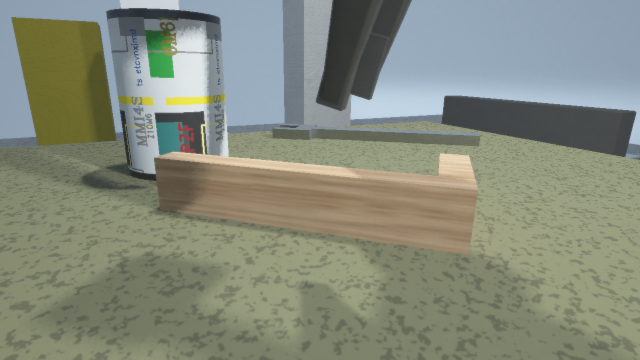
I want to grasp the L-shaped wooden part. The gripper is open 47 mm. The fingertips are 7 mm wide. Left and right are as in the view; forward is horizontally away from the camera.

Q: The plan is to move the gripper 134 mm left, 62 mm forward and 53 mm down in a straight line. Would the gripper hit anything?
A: Yes.
